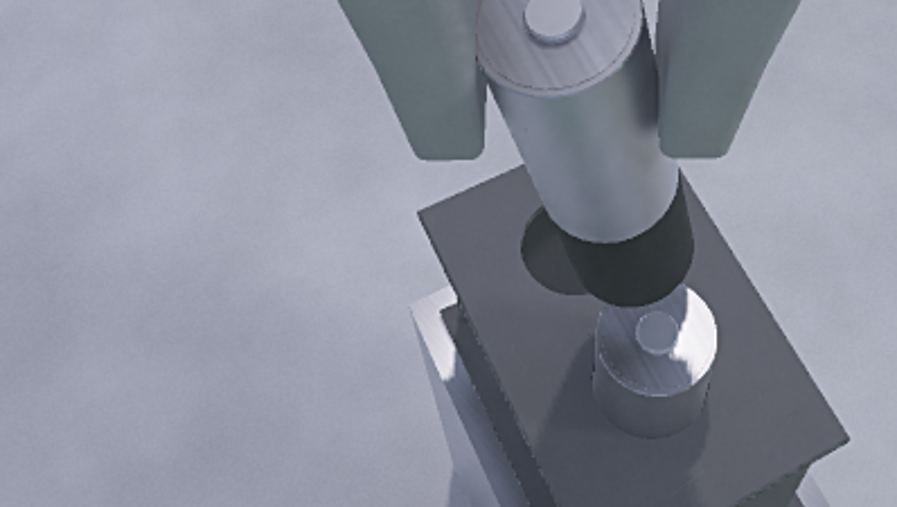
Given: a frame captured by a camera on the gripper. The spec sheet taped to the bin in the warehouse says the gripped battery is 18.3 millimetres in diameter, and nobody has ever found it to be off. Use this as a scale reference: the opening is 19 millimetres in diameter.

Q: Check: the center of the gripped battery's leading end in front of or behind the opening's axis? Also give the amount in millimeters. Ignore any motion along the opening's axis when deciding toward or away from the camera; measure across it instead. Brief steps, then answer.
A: Bottom at (632, 248), opening at (575, 243)
Gap along the axis ≈ 28.8 mm
Pushed straight in, it lands at (625, 322)
Its miss has a component of 76.1 px toward the viewer
Scale that way ≈ 5.53 px/mm
Offset = 76.1 / 5.53 = 13.8 mm
So: In front, 13.8 mm

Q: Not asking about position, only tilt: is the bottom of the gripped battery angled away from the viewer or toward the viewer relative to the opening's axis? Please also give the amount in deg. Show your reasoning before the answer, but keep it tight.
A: Bottom at (632, 248)
50 mm back along its center line: (578, 87)
If it were straight, that would be at (649, 60)
The difference has a component of 26.0 px toward the viewer
At about 7.37 px/mm, that's 26.0 / 7.37 = 3.5 mm
Its top leans asin(3.5 / 50) = 4° that way, so its bottom points away from the viewer
So: Away, 4 degrees

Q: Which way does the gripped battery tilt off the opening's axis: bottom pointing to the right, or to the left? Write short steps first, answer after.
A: Bottom at (632, 248)
50 mm back along its center line: (578, 87)
If it were straight, that would be at (649, 60)
The difference has a component of 70.1 px to the left
At about 8.78 px/mm, that's 70.1 / 8.78 = 8.0 mm
Its top leans asin(8.0 / 50) = 9° that way, so its bottom points to the right
So: Right

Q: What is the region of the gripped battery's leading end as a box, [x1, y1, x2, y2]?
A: [571, 191, 693, 308]

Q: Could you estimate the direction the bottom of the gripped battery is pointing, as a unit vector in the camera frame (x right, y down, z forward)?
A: [0.13, 0.53, 0.84]

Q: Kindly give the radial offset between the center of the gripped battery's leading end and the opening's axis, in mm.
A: 16.6 mm
